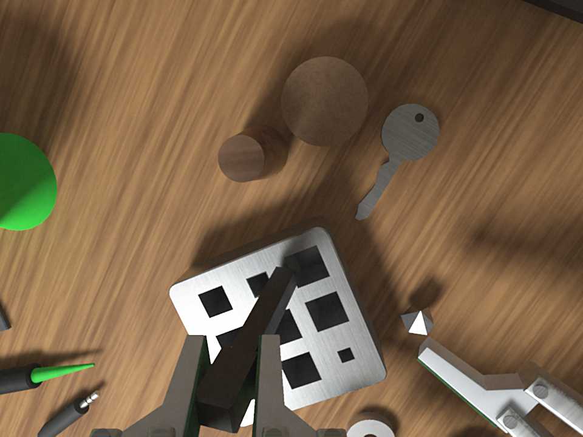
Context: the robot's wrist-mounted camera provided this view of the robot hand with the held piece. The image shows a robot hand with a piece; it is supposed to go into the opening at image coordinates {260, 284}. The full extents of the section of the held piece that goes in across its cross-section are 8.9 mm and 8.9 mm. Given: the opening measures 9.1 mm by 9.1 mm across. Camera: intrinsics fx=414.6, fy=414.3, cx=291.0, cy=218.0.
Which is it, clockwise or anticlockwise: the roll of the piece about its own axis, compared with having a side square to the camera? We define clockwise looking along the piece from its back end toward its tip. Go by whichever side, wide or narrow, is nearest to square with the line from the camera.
anticlockwise

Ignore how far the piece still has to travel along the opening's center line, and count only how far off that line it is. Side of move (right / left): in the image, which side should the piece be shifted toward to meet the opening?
Left

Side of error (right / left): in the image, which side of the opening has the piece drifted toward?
Right

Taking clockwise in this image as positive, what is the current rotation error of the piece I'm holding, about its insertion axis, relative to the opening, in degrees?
+24°

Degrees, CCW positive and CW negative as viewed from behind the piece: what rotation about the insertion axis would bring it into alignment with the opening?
24°

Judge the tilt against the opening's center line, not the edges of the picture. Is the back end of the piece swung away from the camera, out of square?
Yes

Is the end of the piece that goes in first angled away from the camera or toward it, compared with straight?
toward

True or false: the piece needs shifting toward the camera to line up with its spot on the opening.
False
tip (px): [286, 276]
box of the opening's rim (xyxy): [247, 272, 273, 297]
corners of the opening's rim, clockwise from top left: [247, 279], [265, 272], [273, 290], [255, 297]
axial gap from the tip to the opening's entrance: 3.1 mm
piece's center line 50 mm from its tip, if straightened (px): [270, 330]
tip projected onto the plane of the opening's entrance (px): [287, 273]
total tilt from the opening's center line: 19°
